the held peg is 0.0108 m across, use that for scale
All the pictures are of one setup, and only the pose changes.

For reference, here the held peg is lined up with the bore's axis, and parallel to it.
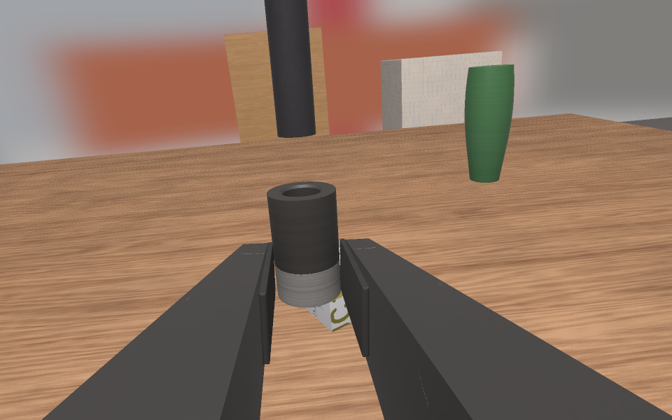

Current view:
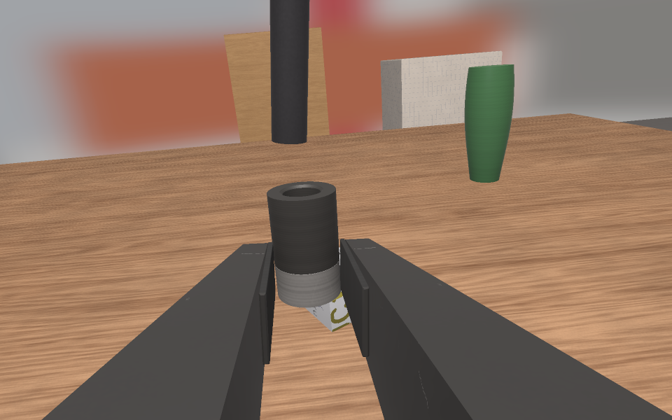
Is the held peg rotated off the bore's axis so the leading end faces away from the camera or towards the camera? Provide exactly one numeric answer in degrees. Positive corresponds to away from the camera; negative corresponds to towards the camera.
2
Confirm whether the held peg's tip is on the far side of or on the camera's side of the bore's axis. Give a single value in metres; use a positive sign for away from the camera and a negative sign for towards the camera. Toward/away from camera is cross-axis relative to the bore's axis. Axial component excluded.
0.010
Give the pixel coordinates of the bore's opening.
(301, 190)
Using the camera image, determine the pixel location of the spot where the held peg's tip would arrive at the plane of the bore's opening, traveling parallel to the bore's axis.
(293, 182)
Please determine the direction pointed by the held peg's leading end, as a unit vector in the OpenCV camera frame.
[-0.04, 0.94, 0.35]
